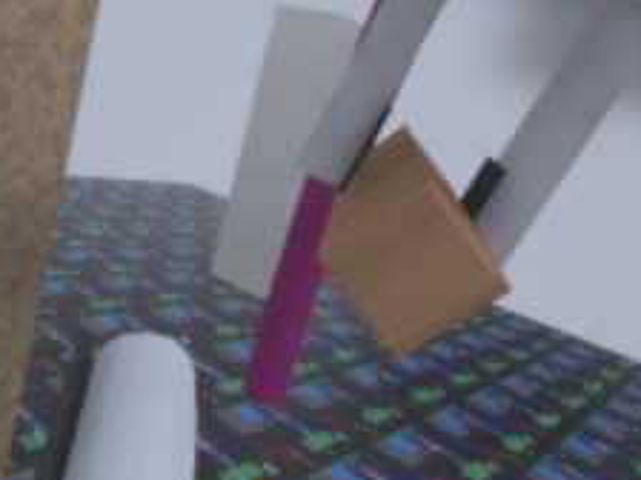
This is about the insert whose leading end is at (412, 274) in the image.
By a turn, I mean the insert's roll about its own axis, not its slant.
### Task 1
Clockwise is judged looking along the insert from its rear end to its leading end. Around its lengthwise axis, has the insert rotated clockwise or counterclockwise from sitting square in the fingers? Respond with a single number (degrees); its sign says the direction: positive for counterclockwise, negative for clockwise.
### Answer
24
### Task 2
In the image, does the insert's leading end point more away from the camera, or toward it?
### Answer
Toward
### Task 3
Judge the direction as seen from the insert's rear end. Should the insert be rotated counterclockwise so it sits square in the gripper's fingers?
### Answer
No
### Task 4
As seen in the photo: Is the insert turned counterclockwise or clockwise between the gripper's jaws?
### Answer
Clockwise
